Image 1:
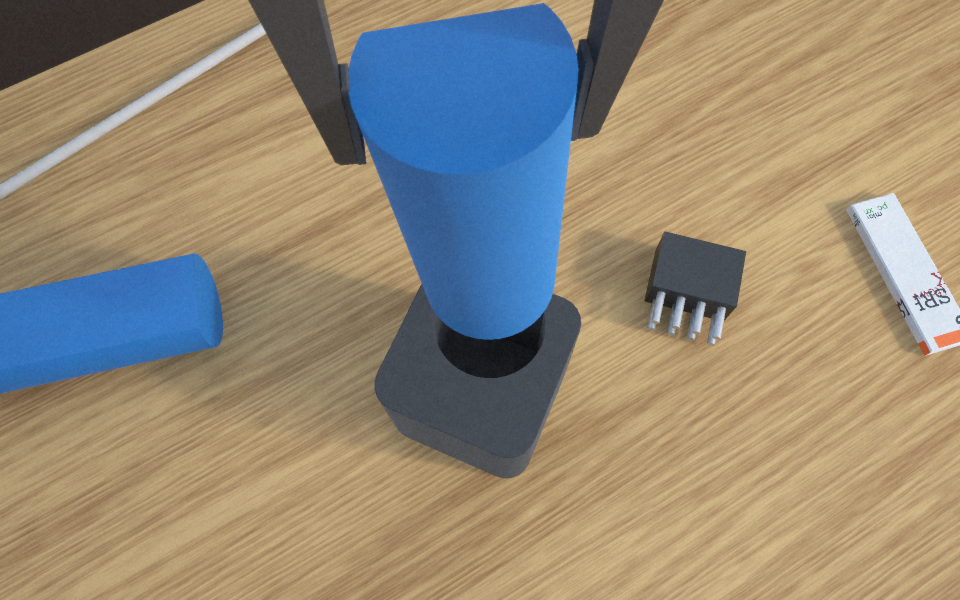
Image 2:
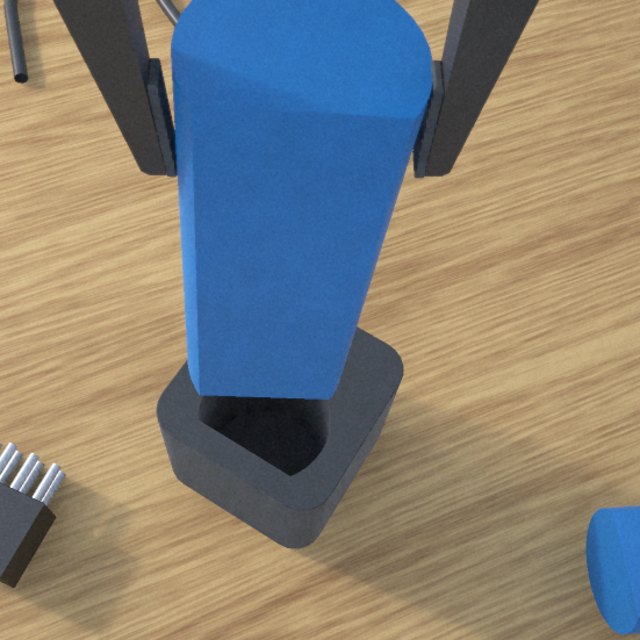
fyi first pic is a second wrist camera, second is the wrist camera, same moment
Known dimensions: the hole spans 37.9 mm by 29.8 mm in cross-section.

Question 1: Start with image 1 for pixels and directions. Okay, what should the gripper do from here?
Tilt the held peg's top 2° right and 3° away from the camera, pivoting on its bottom. Roll it 32° clockwise, as seen from its top. Then slide it straight in.

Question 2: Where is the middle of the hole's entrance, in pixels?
(489, 323)

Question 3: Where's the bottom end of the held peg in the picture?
(489, 276)

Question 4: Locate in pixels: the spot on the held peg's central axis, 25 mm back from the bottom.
(484, 241)

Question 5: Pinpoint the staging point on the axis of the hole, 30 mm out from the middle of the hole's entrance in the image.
(489, 290)

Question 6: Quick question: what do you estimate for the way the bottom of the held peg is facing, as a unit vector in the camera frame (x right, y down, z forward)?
[0.06, 0.32, 0.95]

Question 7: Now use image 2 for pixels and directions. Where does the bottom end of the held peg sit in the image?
(265, 356)

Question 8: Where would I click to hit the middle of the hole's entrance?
(264, 417)

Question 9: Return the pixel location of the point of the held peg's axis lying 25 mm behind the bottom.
(272, 304)

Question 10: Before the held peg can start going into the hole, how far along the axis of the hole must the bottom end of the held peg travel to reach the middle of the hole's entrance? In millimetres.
41.0 mm

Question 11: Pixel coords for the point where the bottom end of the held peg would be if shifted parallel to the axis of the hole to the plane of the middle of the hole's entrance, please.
(264, 417)

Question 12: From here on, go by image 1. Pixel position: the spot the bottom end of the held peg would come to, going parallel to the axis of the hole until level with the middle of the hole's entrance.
(490, 323)

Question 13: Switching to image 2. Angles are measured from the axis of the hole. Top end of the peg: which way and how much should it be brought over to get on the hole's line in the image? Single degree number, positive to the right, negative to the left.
-3°
